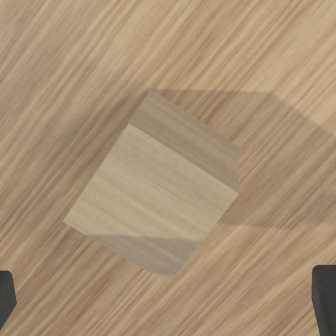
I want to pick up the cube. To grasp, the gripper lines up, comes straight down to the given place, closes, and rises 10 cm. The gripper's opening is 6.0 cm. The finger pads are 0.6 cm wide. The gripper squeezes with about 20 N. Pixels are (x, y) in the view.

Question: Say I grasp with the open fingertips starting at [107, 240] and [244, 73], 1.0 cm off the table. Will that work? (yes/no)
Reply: yes
